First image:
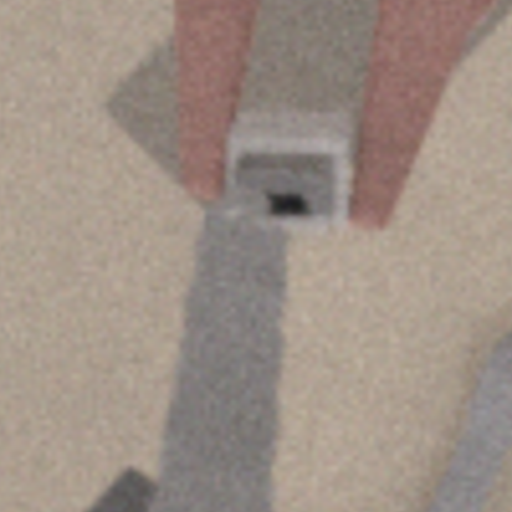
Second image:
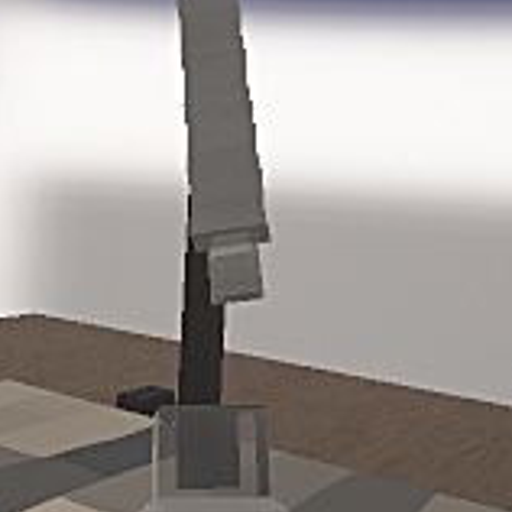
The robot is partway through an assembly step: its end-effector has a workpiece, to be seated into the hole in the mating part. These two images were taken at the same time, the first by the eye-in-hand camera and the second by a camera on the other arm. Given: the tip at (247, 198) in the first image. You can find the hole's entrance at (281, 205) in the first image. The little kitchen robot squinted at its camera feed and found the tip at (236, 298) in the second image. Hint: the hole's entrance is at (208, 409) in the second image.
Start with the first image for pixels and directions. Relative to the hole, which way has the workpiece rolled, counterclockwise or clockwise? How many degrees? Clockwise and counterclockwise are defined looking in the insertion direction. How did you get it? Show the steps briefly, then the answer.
Across its tip, its midline runs from (221, 190) to (274, 205)
Matched to the hole, that would run from (220, 197) to (275, 199)
So it's rolled about 16° clockwise
Answer: clockwise, 16 degrees
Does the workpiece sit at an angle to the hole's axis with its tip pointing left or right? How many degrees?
left, 5 degrees
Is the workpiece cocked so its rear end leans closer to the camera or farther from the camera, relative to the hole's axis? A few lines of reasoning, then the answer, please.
If it were straight, the workpiece would be seen about 17° from end-on
It's seen about 31° from end-on
Its rear end leans 31 - 17 = 14° farther from the camera, so its tip points closer to the camera
Answer: farther
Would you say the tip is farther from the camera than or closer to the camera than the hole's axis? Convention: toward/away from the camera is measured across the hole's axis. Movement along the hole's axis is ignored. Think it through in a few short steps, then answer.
The first image: tip at (247, 198), hole at (281, 205)
The second image: tip at (236, 298), hole at (208, 409)
Let g be the gap along the axis, d the offset away from the first image's camera, and s the offset to the right in the first image
s ≈ -3.6 mm
In the first image it looks 0.1 mm out along the axis: 0.3 g + 0.95 d + 0.04 s = 0.1
In the second image it looks 10.7 mm out along the axis: 0.99 g - 0.12 d - 0.02 s = 10.7
Solving: g = 10.4 mm, d = -3.0 mm
Answer: closer
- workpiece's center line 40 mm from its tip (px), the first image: (213, 481)
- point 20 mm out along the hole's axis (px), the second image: (205, 219)
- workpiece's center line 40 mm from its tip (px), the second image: (211, 26)
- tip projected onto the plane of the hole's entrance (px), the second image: (240, 404)
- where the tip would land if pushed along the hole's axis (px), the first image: (256, 170)
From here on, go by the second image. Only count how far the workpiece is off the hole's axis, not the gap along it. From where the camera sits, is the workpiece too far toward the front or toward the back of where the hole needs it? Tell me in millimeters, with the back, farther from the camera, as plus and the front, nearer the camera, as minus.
-3.4 mm
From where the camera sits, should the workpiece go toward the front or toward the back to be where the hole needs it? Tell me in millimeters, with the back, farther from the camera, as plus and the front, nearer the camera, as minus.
+3.4 mm
